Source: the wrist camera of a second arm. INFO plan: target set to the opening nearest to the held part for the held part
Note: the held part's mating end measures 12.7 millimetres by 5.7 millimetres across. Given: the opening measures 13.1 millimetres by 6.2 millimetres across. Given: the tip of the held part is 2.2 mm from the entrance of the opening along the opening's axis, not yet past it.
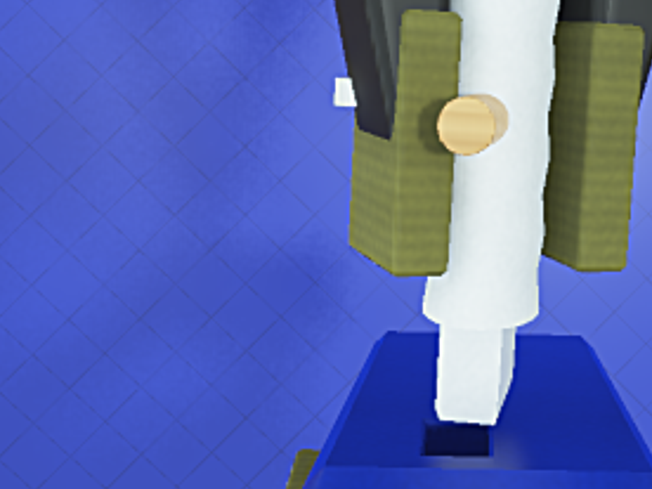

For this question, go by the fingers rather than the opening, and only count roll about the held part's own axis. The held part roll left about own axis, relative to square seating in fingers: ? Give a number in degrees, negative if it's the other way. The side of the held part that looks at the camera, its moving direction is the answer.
30.0
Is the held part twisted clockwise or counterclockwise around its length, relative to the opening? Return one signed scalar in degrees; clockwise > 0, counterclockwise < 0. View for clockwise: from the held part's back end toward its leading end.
8.0
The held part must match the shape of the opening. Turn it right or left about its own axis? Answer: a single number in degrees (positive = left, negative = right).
-8.0
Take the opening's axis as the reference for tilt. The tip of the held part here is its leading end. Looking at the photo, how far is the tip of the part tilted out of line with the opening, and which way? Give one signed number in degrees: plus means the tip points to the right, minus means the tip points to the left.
-1.9°
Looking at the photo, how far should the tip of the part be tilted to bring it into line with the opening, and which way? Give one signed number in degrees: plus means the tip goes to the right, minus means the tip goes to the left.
1.9°
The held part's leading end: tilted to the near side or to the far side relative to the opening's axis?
Far side
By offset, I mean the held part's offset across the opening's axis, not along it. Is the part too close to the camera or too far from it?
Too far
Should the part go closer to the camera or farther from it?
Closer
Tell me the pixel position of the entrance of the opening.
x=456, y=436
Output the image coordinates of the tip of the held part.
x=475, y=403
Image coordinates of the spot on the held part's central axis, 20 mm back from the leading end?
x=488, y=202
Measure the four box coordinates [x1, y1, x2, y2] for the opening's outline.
[420, 419, 489, 455]
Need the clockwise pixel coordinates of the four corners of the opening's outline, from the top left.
x=426, y=419, x=488, y=420, x=489, y=455, x=420, y=454
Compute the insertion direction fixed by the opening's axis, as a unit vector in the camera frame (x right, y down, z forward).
[-0.03, 1.00, 0.03]
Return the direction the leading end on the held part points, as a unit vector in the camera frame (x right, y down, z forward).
[-0.06, 0.99, 0.12]
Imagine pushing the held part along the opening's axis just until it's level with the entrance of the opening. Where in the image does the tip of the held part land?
x=474, y=426
